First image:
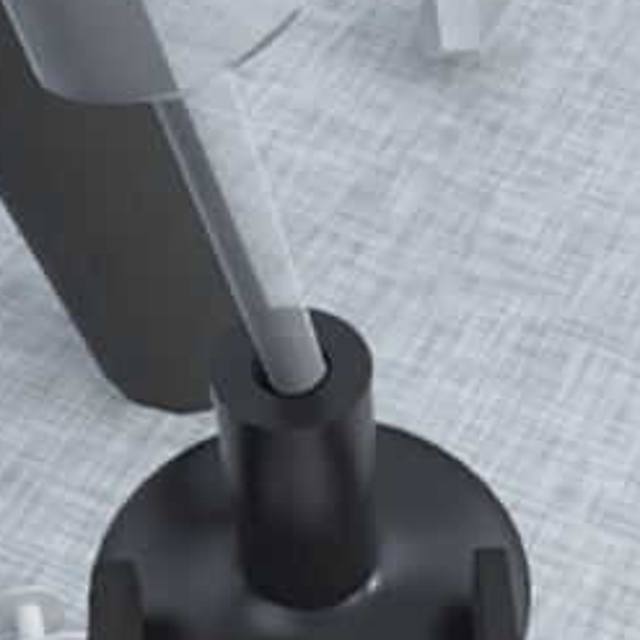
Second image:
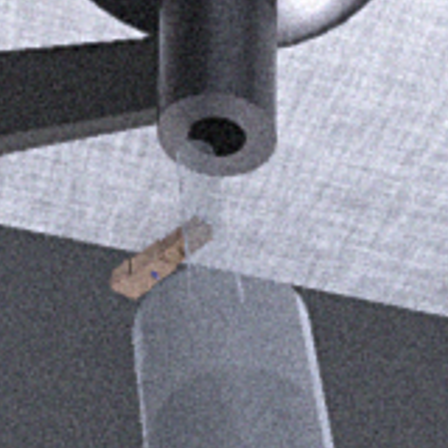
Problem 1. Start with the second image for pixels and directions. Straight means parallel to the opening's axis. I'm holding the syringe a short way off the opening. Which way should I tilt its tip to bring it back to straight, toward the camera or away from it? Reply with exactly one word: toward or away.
toward

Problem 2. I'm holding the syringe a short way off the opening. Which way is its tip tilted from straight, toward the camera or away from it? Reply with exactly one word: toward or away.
away

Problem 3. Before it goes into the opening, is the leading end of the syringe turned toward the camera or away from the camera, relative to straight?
away

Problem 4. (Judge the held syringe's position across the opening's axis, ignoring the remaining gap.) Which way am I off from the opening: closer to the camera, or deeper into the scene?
Deeper into the scene.

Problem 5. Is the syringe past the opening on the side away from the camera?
Yes

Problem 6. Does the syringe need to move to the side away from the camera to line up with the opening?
No

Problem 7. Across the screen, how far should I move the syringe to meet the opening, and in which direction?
2.0 mm to the right

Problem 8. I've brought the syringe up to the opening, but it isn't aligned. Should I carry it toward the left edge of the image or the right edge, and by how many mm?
The right edge, 2.0 mm

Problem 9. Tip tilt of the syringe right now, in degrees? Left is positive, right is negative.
+6.2°
